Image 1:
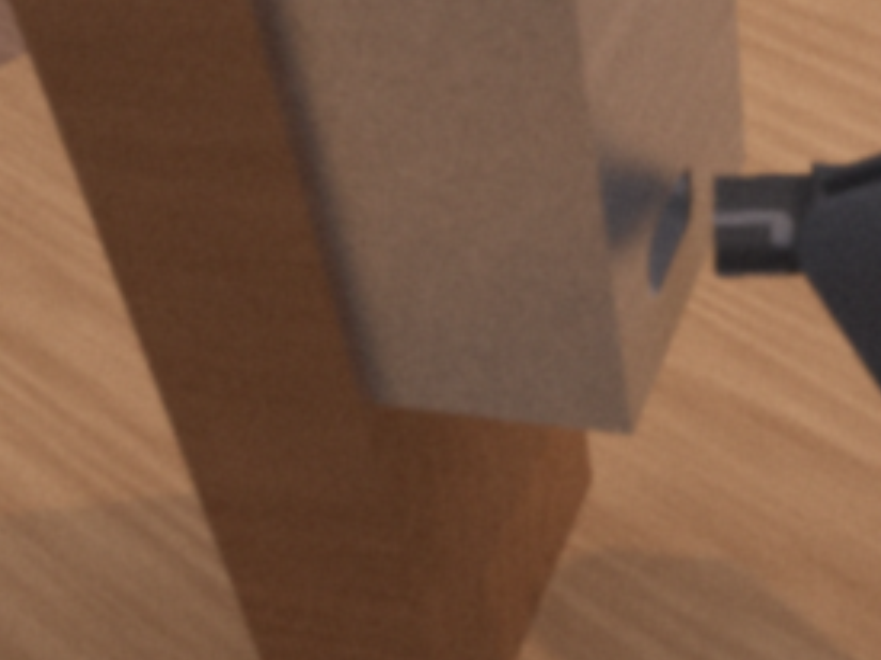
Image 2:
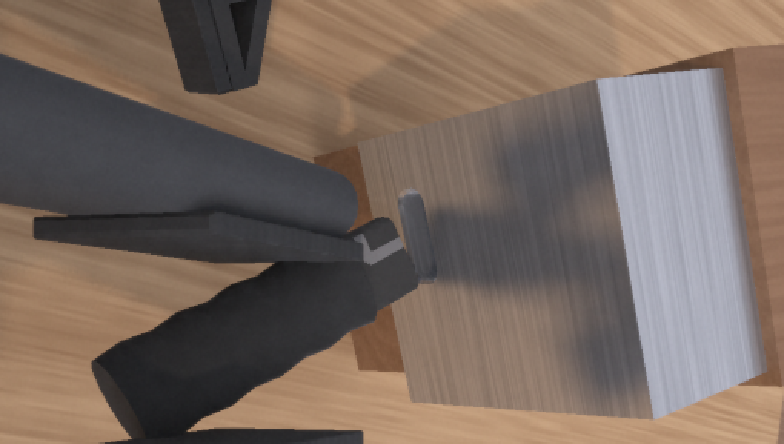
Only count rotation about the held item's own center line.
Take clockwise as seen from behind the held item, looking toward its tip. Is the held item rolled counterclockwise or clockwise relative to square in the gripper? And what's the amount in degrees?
Clockwise, 1 deg

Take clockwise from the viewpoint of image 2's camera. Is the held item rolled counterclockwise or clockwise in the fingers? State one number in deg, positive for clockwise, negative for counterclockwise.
1
